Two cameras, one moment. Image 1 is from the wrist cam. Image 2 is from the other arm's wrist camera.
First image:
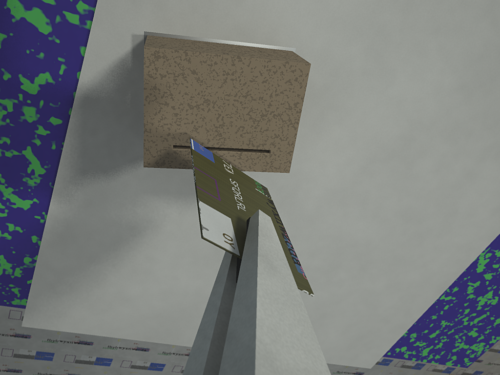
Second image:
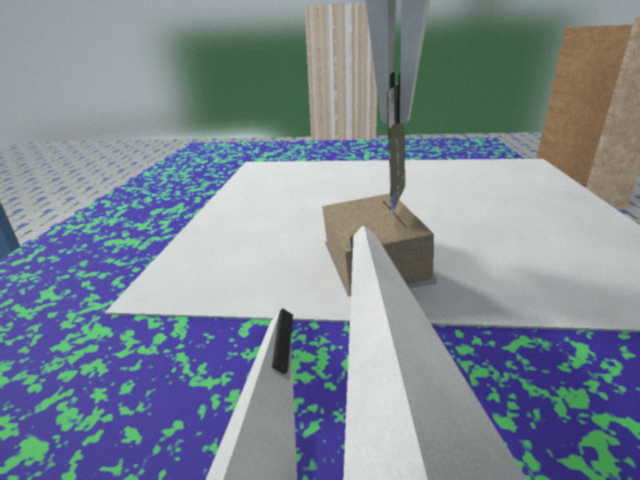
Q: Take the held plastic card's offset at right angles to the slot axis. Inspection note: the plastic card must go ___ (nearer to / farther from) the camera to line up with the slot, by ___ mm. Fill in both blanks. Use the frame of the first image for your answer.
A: Nearer to, 5.8 mm
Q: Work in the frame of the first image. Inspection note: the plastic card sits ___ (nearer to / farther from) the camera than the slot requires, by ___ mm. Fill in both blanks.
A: Farther from, 5.8 mm
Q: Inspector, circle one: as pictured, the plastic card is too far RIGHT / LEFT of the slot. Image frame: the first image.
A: Right
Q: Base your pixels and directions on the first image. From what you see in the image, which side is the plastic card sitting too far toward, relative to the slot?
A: The right
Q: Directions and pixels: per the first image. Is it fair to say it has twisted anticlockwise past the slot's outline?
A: No
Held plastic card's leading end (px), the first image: [230, 165]
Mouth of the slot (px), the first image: [222, 149]
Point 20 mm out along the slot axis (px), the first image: [227, 165]
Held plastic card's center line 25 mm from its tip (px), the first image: [237, 187]
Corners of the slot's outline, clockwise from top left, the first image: [174, 145], [269, 150], [268, 153], [173, 148]
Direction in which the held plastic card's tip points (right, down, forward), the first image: [-0.18, -0.49, 0.85]
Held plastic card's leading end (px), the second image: [398, 199]
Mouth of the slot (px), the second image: [394, 213]
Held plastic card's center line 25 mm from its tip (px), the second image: [397, 169]
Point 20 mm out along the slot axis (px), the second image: [394, 190]
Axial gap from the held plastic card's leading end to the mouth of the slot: 9.4 mm
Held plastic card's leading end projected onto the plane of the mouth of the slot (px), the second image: [399, 210]
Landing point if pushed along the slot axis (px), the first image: [228, 157]
